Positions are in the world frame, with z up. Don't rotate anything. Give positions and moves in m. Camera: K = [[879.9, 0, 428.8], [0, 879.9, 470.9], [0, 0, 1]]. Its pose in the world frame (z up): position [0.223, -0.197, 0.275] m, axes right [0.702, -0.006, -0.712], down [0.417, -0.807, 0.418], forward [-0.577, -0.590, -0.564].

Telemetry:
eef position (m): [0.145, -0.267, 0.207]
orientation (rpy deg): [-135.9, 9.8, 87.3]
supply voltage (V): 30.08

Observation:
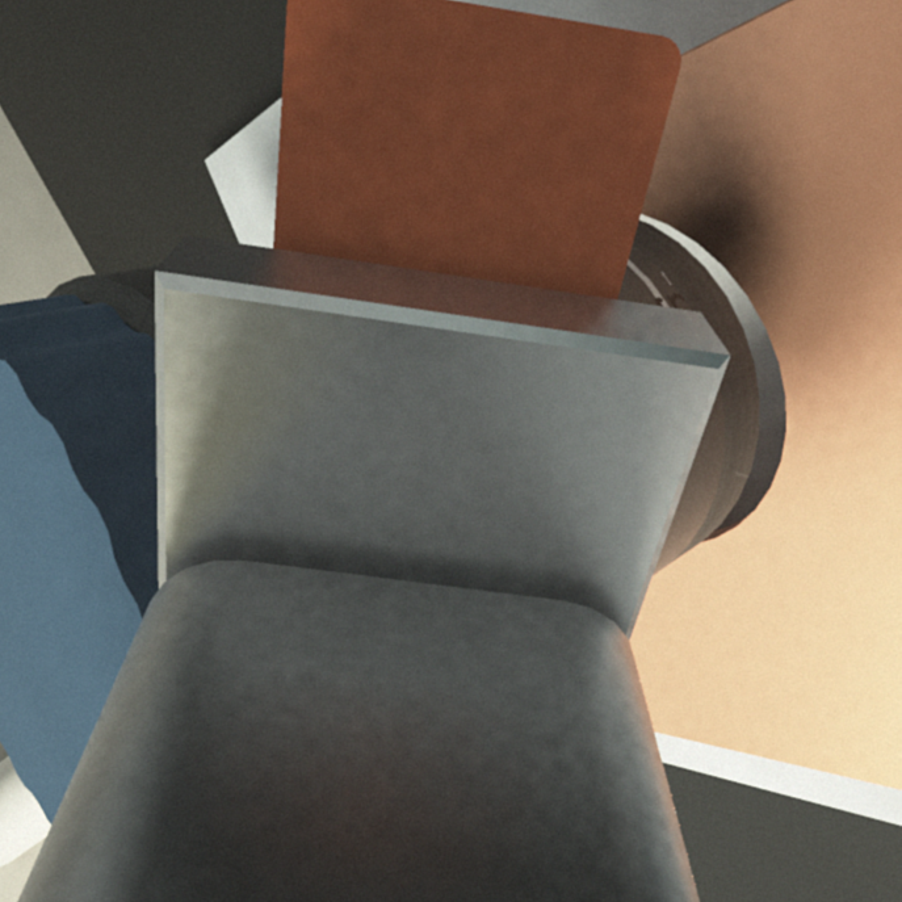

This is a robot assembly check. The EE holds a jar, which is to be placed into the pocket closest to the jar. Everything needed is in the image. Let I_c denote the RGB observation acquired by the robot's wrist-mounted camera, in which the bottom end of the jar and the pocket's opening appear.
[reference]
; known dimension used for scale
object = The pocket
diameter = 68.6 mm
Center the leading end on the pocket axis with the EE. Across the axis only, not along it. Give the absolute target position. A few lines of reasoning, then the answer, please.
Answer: Now at [0.145, -0.267, 0.207]
Move by [-0.008, -0.010, 0.000]
x: 0.145 - 0.008 = 0.137
y: -0.267 - 0.010 = -0.277
z: 0.207 + 0.000 = 0.207
=> [0.137, -0.277, 0.207]

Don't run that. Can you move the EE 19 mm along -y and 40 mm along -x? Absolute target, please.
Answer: [0.105, -0.286, 0.207]

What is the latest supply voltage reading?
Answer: 30.08 V
